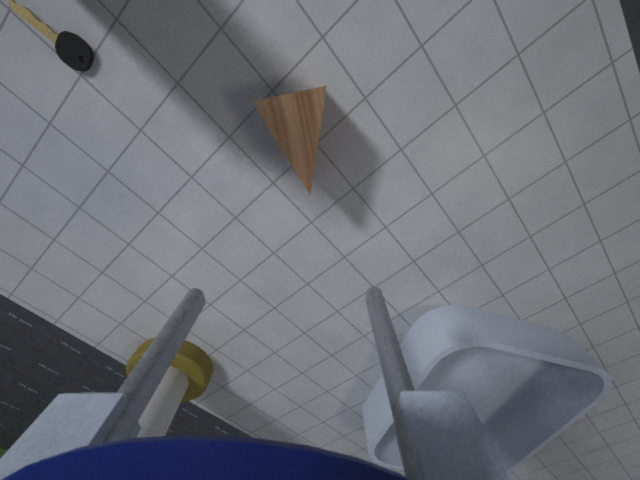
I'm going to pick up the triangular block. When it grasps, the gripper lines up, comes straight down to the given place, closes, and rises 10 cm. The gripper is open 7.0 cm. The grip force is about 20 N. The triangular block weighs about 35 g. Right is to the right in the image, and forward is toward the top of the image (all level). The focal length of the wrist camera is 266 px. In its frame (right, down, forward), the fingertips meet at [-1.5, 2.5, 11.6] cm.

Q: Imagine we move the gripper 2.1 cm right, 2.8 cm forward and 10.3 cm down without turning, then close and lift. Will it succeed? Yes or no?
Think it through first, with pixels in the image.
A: Open fingertips: [279, 176] and [374, 175]
Their height above the table: 2.2 cm
Way in: clear.
The fingers overlap it by 2.2 cm from their tips.
Width at the pads: 0.6 cm
Once gripped, the pads press on it about 20° from head-on.
Weight: about 35 g
Center of mass: [299, 128], 3.2 cm horizontally from the middle of where it's gripped
The pads can hold that.
Answer: Yes
